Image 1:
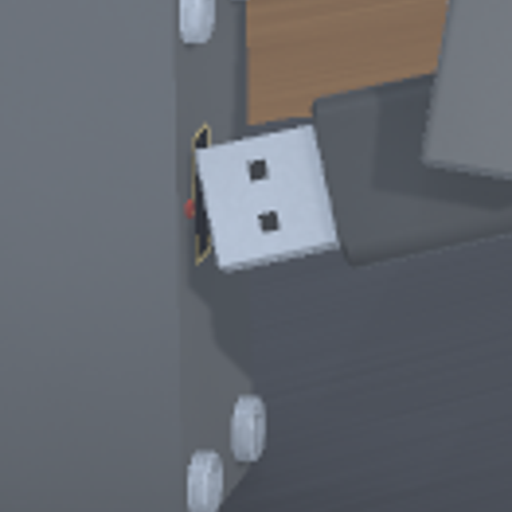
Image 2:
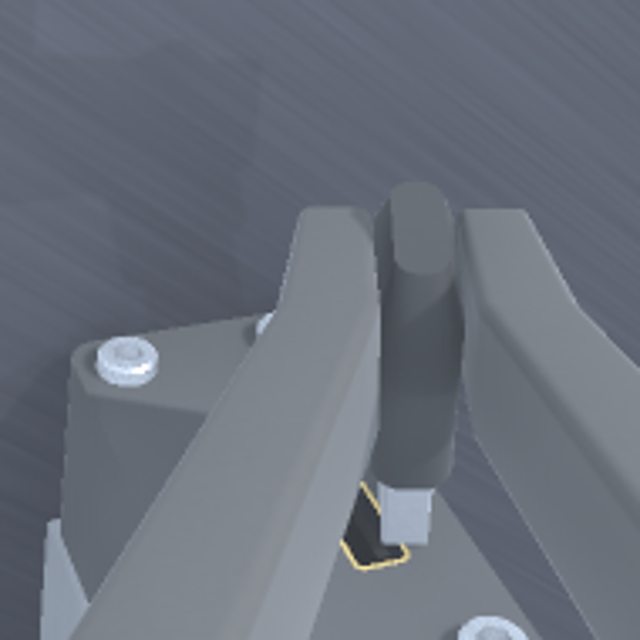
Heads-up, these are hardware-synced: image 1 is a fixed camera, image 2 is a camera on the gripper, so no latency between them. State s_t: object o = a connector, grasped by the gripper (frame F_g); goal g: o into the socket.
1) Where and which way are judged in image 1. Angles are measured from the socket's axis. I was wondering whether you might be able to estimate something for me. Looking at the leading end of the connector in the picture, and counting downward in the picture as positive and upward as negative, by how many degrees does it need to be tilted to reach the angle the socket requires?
-15°
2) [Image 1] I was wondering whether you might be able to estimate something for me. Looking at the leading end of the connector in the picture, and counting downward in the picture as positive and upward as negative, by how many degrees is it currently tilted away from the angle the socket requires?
+15°
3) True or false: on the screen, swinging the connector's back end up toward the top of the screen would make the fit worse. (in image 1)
True
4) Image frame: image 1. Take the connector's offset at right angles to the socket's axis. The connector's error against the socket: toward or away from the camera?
Toward
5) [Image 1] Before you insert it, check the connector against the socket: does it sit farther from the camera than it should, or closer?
Closer
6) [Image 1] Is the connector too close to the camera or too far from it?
Too close
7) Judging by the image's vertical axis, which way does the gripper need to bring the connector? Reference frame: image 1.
Up
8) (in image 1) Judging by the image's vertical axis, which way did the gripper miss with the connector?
Down
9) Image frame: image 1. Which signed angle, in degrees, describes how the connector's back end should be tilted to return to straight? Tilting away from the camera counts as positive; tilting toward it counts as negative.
-7°
